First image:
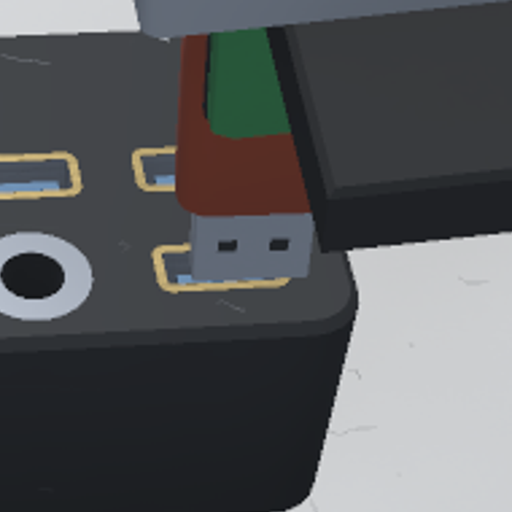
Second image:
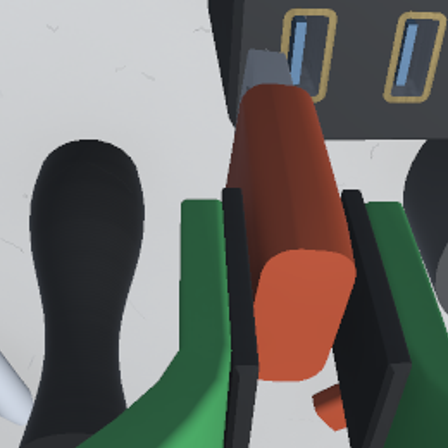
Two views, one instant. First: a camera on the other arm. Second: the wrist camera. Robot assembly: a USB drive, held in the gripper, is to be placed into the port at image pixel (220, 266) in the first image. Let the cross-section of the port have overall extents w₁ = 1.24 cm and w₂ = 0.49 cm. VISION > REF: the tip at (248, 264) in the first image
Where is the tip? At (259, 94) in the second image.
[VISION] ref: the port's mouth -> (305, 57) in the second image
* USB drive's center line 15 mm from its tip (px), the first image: (257, 167)
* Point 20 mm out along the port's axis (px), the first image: (245, 130)
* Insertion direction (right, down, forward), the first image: [-0.03, 0.62, 0.79]
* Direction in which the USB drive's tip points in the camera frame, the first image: [0.05, 0.55, 0.83]
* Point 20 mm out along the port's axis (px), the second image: (339, 150)
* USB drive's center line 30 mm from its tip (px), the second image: (285, 255)
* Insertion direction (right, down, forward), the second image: [-0.08, -0.66, 0.74]
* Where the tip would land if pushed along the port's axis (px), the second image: (250, 61)
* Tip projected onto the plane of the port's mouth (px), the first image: (238, 315)
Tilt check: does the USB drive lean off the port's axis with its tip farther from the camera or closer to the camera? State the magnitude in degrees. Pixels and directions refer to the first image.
Farther, 5°
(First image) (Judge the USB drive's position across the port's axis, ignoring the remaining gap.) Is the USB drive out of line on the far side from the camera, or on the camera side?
On the camera side, 7 mm.
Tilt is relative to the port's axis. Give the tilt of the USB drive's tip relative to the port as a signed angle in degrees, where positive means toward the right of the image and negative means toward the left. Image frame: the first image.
+4°
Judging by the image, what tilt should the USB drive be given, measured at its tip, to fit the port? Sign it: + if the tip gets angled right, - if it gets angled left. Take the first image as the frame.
-4°
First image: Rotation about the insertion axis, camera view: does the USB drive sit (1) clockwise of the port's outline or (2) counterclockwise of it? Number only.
1
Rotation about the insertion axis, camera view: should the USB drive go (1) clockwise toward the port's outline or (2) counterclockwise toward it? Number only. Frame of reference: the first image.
2
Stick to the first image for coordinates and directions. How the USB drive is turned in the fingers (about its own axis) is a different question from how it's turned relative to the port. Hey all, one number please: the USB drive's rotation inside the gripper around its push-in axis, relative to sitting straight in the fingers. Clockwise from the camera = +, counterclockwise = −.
5°
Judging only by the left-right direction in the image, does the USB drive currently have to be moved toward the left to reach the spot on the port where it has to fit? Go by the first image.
Yes
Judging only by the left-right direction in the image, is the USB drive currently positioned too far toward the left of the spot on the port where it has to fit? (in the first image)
No
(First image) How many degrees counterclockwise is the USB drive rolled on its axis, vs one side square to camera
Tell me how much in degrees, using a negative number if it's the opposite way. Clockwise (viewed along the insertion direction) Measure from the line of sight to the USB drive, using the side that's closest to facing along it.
9
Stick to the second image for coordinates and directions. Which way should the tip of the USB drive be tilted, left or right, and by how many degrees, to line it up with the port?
Left, 2 degrees
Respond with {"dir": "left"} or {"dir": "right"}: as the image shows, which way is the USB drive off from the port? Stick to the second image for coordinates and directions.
{"dir": "left"}
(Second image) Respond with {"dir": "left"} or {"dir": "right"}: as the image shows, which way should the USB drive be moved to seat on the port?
{"dir": "right"}
